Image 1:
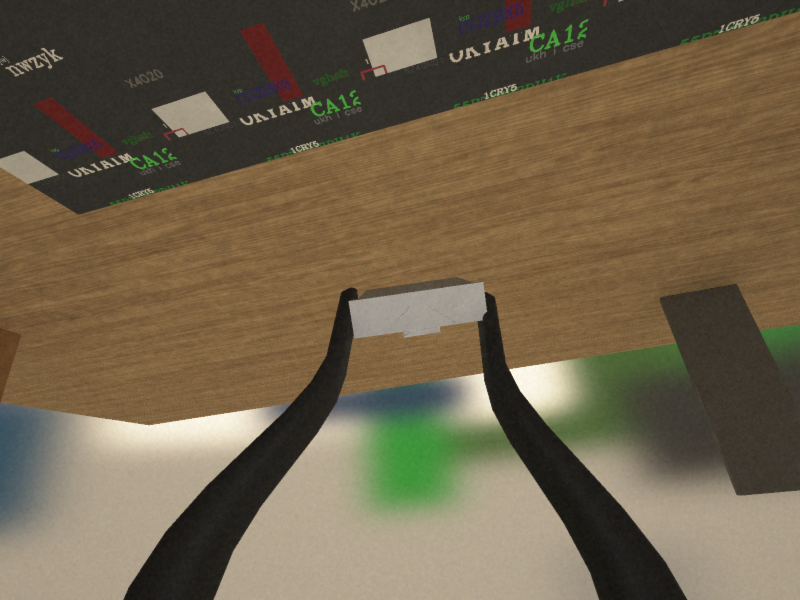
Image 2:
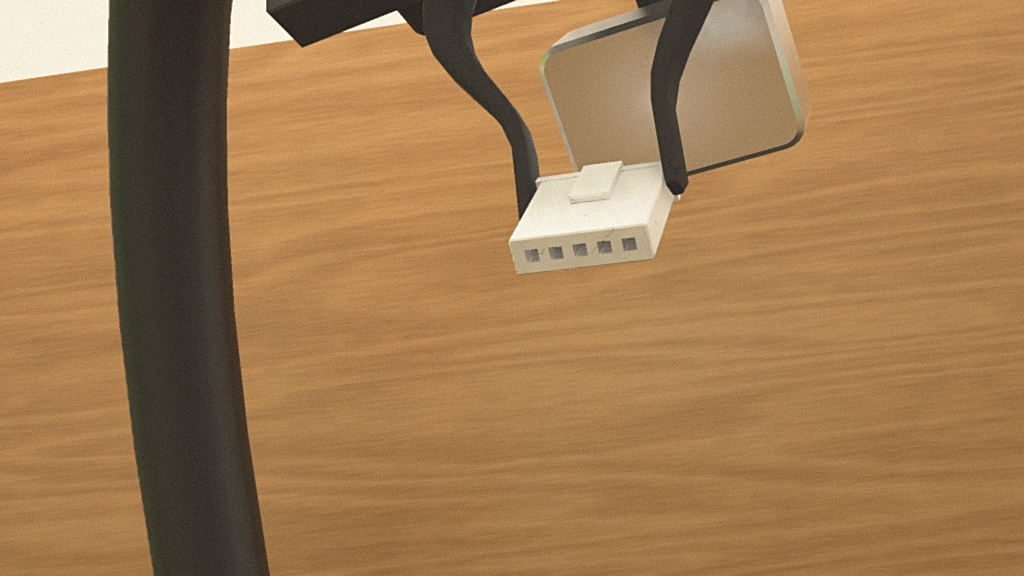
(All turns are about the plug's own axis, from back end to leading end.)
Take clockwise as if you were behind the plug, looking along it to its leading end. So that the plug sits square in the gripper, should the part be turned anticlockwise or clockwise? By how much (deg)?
clockwise, 10°

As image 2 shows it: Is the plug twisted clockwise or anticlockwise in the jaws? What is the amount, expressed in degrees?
clockwise, 10°
